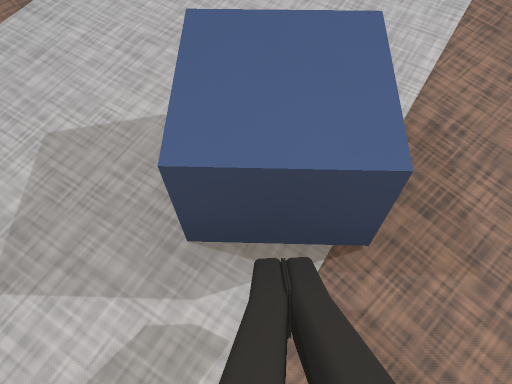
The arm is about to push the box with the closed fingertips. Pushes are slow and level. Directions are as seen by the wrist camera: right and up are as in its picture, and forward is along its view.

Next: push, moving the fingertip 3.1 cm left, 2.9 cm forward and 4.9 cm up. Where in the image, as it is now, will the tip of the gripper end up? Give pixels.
(208, 153)

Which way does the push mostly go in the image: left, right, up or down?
up

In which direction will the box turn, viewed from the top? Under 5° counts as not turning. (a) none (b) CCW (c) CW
c

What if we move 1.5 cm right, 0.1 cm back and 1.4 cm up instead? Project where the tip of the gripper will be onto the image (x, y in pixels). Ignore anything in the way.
(324, 242)

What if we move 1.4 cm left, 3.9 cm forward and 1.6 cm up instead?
(246, 228)

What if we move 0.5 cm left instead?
(269, 280)
